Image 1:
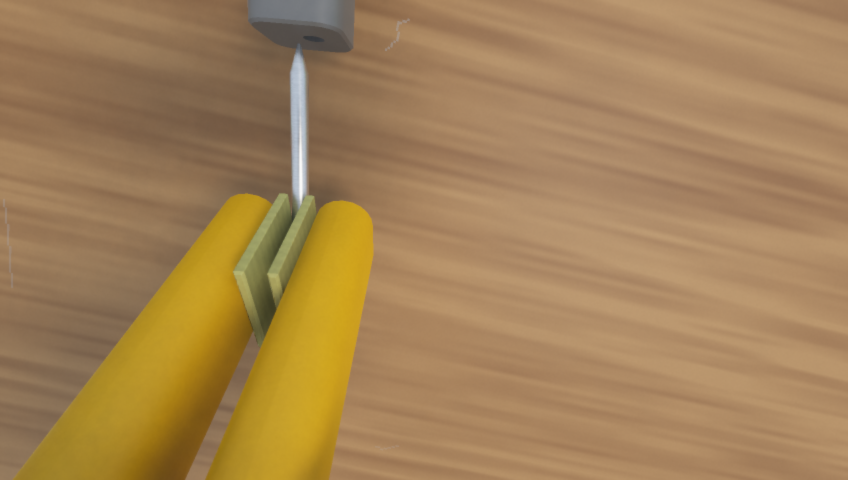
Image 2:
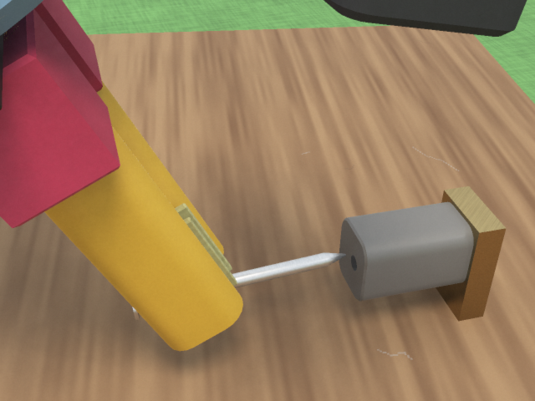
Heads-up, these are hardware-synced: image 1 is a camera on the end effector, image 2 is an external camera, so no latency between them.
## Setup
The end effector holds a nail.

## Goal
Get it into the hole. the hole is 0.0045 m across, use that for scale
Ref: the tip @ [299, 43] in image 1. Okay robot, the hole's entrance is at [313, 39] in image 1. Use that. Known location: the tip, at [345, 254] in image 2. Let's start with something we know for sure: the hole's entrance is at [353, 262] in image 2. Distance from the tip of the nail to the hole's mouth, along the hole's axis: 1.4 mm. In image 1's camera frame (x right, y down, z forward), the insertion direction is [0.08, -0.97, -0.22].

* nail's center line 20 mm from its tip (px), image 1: [299, 139]
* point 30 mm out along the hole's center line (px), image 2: [250, 280]
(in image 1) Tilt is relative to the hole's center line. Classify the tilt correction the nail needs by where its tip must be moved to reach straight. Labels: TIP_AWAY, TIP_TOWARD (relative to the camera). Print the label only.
TIP_AWAY
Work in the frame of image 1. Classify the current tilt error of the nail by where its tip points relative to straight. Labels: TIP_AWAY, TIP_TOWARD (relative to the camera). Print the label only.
TIP_TOWARD
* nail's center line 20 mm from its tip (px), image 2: [277, 270]
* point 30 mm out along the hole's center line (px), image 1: [311, 178]
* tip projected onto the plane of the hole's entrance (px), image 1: [299, 36]
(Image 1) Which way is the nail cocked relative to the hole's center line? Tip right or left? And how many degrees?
1 degree left
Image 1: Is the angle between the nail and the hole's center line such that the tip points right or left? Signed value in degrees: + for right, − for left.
-1
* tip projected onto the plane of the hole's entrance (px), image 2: [350, 254]
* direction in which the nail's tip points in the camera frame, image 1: [0.09, -0.95, -0.30]
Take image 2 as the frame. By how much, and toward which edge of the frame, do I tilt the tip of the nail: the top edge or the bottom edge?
4° toward the bottom edge
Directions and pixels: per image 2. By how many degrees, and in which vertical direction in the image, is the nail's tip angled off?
4° up
